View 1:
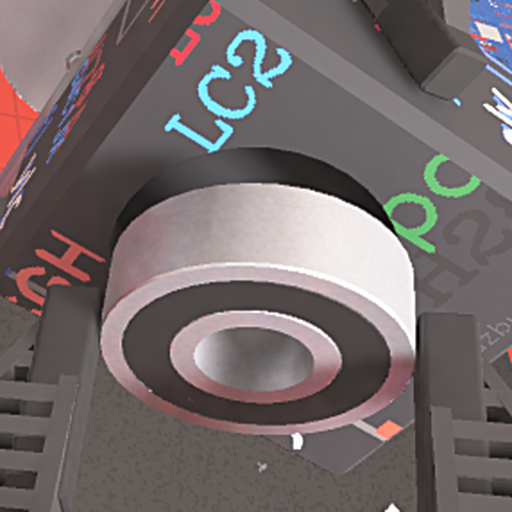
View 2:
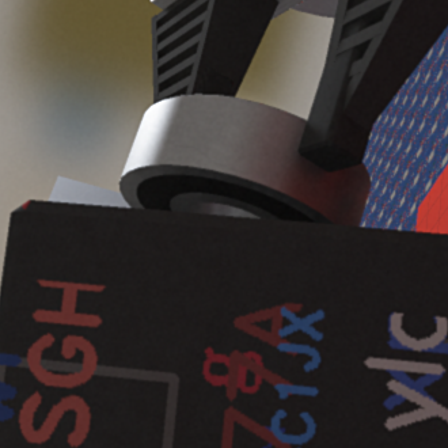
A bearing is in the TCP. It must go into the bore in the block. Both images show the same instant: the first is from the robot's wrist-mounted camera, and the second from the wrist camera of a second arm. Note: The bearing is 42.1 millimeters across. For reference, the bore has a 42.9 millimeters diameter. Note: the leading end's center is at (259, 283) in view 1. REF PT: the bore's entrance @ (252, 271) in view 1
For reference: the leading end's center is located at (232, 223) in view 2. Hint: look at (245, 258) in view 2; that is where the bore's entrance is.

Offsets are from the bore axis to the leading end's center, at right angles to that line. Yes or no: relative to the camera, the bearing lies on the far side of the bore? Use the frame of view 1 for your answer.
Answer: No
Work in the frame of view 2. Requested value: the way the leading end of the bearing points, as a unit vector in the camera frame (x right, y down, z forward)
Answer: [-0.32, 0.92, -0.23]
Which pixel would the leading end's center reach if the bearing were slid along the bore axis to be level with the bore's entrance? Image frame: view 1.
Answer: (260, 257)
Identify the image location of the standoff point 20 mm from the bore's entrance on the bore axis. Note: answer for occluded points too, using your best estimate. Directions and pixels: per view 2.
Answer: (255, 148)
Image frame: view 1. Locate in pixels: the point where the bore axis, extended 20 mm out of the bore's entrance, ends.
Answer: (247, 367)
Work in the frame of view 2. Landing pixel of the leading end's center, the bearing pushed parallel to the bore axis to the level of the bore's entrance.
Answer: (229, 256)
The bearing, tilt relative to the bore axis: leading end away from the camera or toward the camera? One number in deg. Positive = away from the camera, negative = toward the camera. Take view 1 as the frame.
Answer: -14
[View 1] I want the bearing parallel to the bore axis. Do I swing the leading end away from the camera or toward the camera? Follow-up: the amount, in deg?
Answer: 14° away
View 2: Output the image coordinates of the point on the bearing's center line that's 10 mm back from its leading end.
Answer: (249, 173)
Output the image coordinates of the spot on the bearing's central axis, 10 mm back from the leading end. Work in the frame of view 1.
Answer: (255, 343)
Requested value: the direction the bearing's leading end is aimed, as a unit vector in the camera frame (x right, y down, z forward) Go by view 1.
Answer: [0.13, -0.80, 0.58]
